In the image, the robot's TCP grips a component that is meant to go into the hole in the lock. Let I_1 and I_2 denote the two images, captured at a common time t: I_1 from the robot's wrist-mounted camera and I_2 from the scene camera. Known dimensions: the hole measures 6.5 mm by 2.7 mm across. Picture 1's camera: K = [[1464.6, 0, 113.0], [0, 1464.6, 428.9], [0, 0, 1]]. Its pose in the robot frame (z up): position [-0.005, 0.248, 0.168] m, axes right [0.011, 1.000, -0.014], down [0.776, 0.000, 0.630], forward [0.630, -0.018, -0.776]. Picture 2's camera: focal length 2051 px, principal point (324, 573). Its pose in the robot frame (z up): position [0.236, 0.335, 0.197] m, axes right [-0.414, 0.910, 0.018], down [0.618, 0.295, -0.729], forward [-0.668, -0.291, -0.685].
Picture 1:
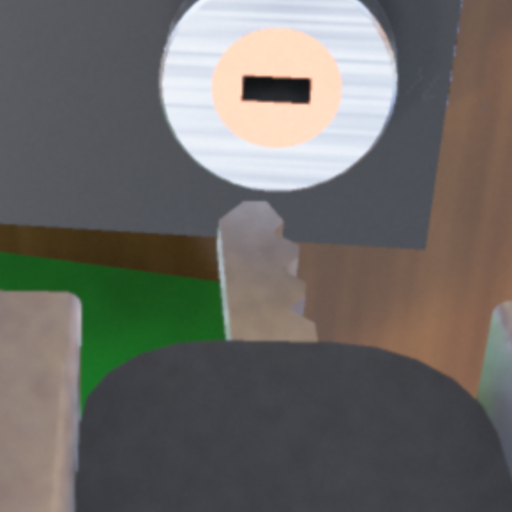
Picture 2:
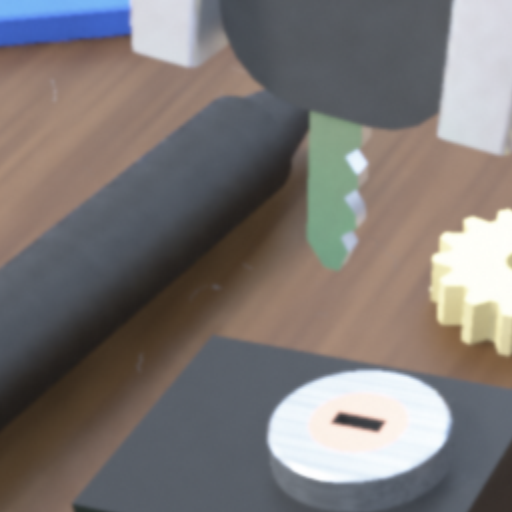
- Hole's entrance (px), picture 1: (276, 89)
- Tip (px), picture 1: (253, 214)
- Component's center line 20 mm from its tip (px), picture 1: (273, 360)
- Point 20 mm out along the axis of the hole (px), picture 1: (264, 196)
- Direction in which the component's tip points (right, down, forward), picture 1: [0.00, -0.64, 0.77]
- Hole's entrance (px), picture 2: (358, 422)
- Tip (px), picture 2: (335, 263)
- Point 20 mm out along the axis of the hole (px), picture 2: (344, 282)
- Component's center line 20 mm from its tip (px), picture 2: (341, 110)
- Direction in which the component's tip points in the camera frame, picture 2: [-0.02, 0.72, 0.69]
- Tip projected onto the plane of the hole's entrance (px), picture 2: (352, 422)
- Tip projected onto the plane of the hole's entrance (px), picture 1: (268, 91)
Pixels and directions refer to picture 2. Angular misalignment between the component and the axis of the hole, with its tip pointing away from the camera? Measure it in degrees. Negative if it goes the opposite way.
4
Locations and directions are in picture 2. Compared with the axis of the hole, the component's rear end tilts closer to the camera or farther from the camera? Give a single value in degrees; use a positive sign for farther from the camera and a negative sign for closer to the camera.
-4
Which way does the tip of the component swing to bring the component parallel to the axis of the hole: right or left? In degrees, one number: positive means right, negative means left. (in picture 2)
7
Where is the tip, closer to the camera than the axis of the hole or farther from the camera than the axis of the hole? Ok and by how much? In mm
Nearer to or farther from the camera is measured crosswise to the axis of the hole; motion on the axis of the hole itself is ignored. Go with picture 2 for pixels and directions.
0.1 mm farther
